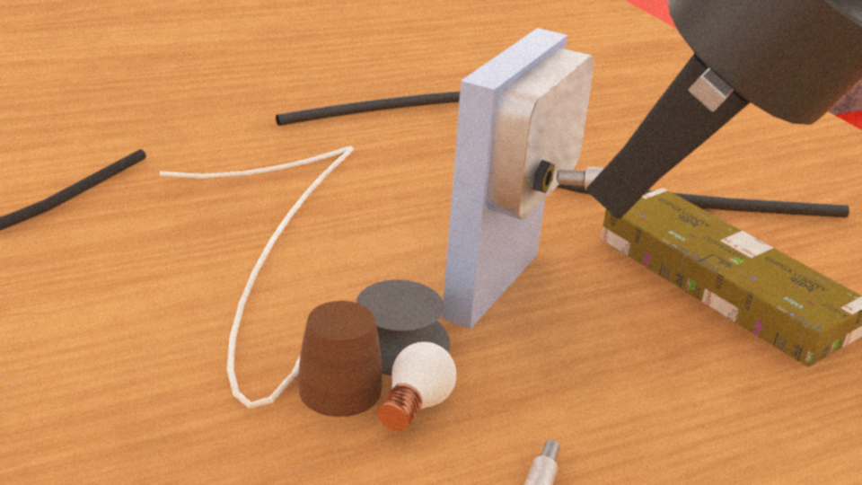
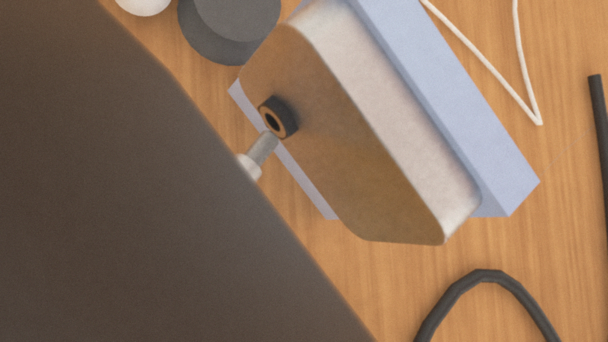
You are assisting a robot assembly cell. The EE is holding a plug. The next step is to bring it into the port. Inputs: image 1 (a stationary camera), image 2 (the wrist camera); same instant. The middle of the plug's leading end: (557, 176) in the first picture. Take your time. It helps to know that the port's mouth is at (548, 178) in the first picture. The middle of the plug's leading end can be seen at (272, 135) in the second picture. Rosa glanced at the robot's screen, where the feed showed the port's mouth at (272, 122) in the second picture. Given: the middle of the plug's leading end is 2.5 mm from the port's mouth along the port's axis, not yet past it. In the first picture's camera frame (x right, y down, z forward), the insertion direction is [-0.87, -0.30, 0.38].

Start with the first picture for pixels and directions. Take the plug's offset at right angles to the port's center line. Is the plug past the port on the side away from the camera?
Yes
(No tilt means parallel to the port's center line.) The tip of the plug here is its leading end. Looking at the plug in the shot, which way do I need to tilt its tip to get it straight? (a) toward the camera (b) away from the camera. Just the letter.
b
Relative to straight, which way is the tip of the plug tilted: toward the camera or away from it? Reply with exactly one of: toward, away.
toward
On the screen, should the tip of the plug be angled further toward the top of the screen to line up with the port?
Yes
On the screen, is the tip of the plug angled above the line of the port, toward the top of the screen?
No
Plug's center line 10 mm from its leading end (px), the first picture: (584, 178)
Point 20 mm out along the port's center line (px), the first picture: (598, 192)
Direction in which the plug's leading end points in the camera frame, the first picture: [-0.95, -0.08, 0.31]
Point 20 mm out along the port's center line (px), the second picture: (215, 167)
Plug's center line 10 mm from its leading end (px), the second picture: (250, 162)
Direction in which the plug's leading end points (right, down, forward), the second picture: [0.53, -0.72, 0.44]
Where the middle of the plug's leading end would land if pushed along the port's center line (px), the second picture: (279, 130)
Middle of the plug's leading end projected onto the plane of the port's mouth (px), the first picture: (551, 174)
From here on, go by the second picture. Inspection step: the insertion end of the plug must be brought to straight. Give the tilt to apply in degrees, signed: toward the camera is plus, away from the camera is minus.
8.1°
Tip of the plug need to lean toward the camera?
Yes
